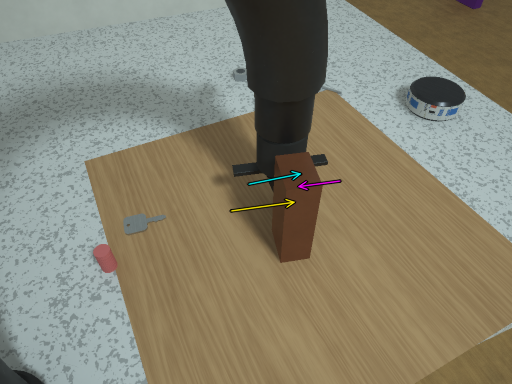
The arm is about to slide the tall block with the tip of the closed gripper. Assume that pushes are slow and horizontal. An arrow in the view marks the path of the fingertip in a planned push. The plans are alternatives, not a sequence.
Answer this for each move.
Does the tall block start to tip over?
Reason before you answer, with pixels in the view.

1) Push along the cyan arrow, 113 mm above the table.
Center of mass: (293, 210)
Path: (248, 184) to (300, 173)
The push is 113 mm up, and the edge of the base is 17 mm past the center of mass.
Tipping takes table friction over about 0.2, and most tables have more.
Answer: Yes.

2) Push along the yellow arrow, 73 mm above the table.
Center of mass: (293, 210)
Path: (231, 210) to (294, 202)
The push is 73 mm up, and the edge of the base is 17 mm past the center of mass.
Tipping takes table friction over about 0.2, and most tables have more.
Answer: Yes.
